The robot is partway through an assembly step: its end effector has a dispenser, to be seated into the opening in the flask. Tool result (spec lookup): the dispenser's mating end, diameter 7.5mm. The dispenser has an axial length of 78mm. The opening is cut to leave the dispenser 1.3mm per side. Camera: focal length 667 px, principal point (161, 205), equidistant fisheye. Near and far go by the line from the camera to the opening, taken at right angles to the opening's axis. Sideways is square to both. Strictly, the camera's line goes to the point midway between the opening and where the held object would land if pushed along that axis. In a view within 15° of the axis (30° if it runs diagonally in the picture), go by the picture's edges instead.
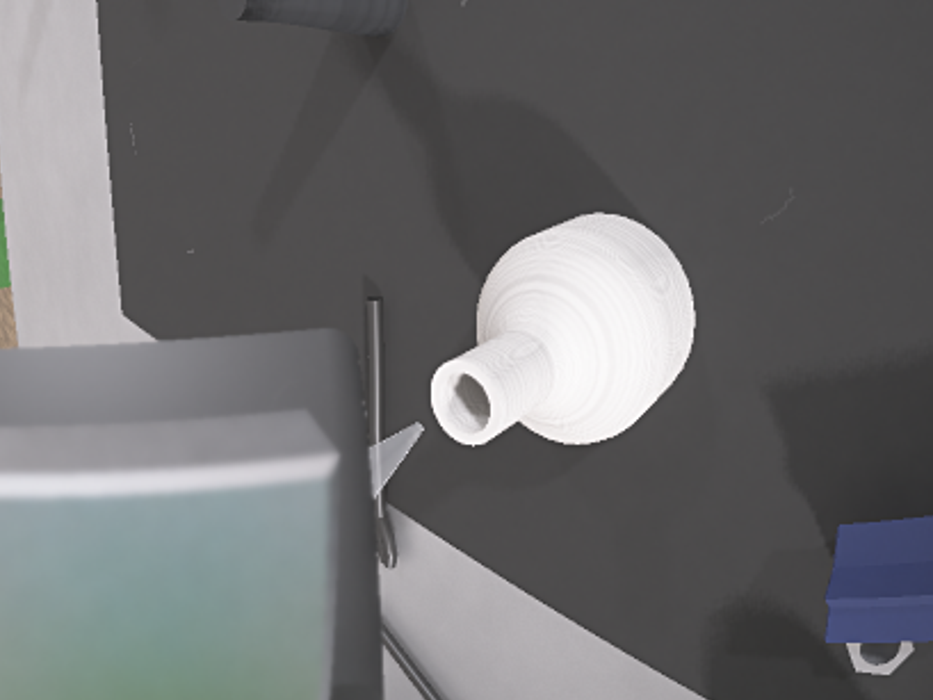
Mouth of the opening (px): (464, 403)
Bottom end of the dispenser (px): (419, 426)
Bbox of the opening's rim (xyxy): [439, 372, 490, 434]
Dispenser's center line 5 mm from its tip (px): (397, 446)
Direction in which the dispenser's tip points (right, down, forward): [0.81, -0.39, 0.43]
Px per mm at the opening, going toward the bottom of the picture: 6.4
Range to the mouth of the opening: 10.5 cm
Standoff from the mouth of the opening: 8 mm
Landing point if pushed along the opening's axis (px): (451, 408)
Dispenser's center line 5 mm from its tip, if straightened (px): (396, 439)
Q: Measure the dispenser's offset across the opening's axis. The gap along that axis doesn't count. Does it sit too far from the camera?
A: Yes.
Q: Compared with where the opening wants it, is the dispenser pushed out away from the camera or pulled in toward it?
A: Pushed out
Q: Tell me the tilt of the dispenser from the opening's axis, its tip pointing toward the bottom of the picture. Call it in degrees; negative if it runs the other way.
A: -11
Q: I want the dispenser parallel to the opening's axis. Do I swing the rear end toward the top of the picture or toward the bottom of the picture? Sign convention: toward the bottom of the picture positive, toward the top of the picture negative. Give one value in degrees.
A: -11
